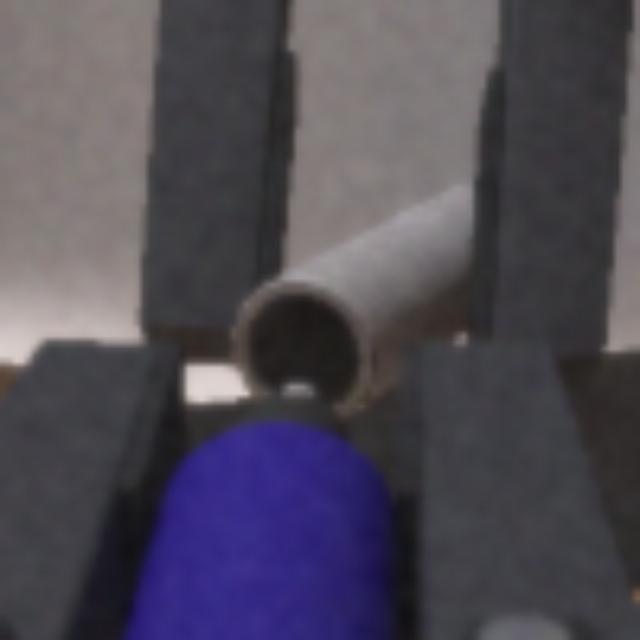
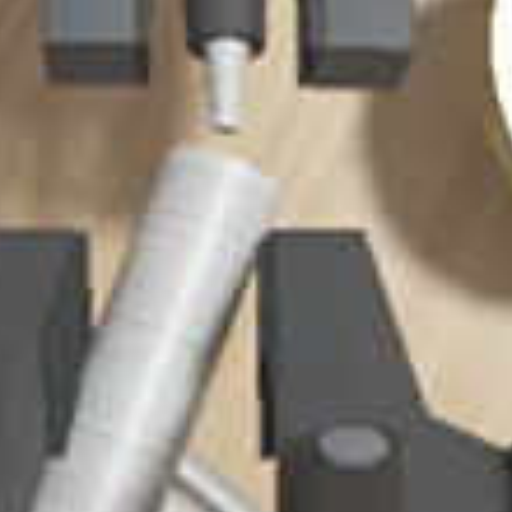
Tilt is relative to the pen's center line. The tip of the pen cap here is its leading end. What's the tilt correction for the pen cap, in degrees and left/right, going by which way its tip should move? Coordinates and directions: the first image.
22° right
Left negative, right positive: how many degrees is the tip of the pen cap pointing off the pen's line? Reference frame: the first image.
-22°
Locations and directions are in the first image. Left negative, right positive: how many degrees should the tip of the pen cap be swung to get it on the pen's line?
22°
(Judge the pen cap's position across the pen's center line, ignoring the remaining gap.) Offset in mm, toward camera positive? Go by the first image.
1.8 mm
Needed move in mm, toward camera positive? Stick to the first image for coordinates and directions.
-1.8 mm
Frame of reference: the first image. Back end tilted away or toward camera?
away
